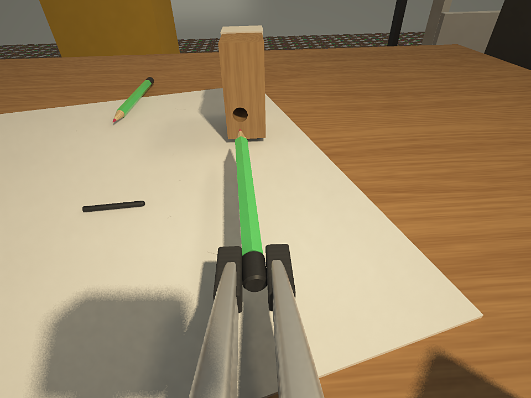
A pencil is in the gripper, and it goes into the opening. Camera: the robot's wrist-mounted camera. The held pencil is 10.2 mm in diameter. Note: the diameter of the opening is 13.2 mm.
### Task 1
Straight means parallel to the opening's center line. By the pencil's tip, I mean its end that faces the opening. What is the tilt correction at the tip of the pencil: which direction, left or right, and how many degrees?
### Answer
Right, 3.6°

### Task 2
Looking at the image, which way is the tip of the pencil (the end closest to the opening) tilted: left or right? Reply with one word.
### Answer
left

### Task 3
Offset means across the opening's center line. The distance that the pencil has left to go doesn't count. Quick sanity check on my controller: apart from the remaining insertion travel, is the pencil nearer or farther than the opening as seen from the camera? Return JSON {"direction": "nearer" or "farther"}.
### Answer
{"direction": "nearer"}
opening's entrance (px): (240, 114)
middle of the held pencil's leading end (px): (240, 129)
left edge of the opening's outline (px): (232, 114)
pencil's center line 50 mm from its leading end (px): (243, 162)
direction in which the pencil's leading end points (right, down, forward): [-0.11, -0.60, 0.79]
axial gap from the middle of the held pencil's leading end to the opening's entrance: 33.8 mm
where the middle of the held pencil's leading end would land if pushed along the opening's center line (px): (240, 112)
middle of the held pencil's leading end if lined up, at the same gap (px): (239, 131)
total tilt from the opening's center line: 3.6°
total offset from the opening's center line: 1.8 mm
